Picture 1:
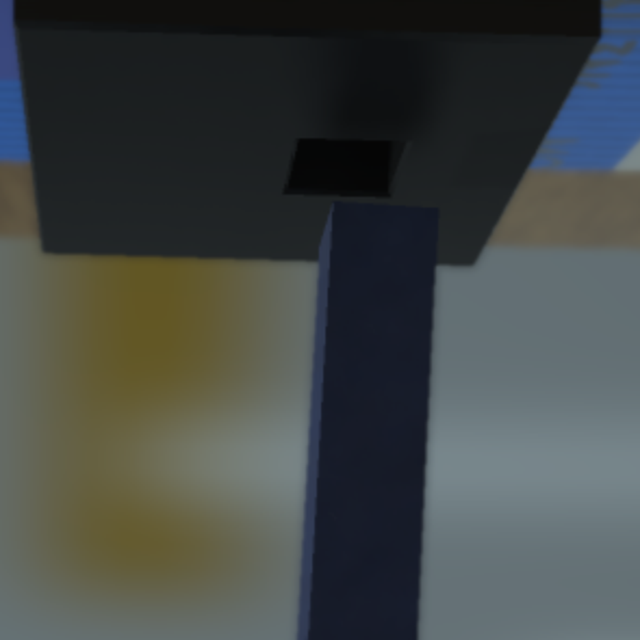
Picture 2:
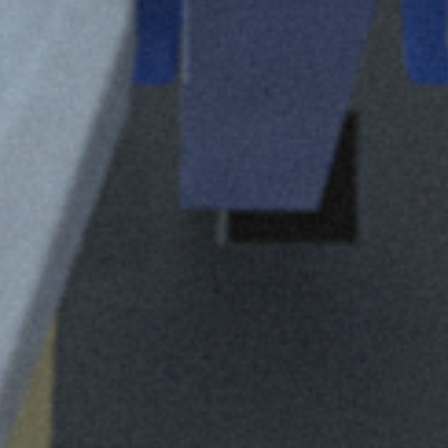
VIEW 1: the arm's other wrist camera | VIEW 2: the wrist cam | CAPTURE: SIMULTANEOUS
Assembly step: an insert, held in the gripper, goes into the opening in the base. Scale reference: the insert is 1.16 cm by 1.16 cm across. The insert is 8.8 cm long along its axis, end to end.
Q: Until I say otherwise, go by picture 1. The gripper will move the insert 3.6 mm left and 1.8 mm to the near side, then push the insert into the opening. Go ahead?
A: Not yet. Swing the insert's tail end 2 degrees right, pivoting on its leading end. Then make that move, and push it straight in.
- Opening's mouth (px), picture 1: x=345, y=169
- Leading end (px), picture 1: x=377, y=228
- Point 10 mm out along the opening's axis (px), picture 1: x=344, y=253
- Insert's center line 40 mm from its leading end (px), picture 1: x=358, y=573
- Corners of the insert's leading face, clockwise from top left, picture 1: x=333, y=201, x=439, y=208, x=418, y=254, x=319, y=248
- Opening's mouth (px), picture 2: x=292, y=177
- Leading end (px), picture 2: x=248, y=144
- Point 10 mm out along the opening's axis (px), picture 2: x=294, y=147
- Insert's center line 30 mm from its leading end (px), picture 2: x=265, y=31
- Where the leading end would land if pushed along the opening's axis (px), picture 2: x=248, y=164
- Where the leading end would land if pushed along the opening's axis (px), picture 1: x=377, y=175

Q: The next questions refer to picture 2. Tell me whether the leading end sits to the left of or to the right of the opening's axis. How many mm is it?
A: Left, 3.9 mm

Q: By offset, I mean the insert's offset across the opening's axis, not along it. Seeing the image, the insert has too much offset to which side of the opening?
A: The left
